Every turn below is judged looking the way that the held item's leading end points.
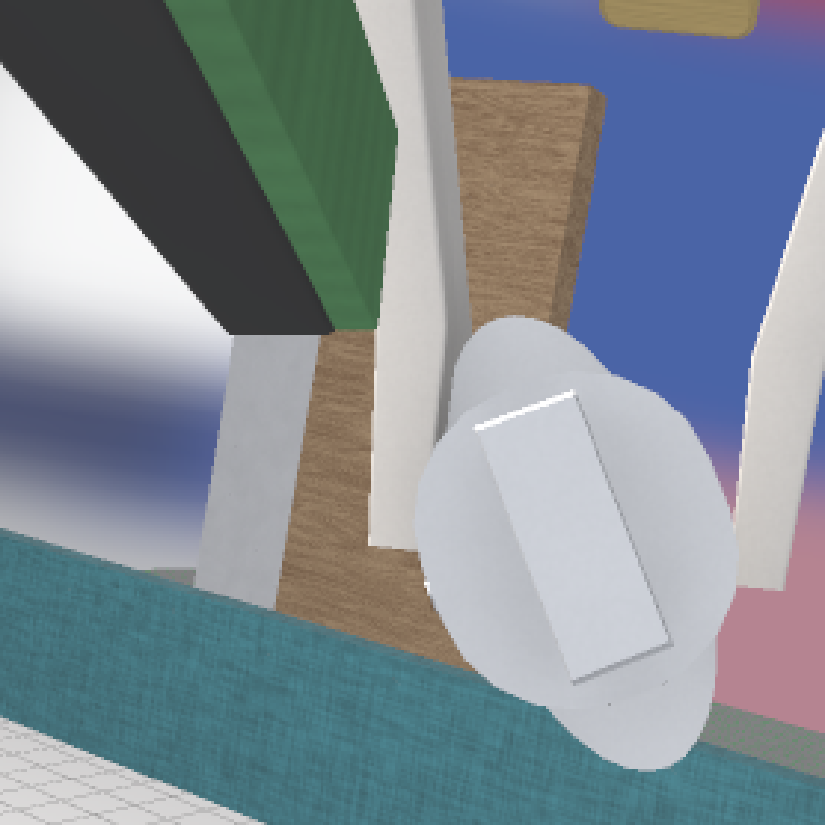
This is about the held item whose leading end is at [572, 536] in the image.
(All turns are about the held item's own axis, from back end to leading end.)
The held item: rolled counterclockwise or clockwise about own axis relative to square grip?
clockwise
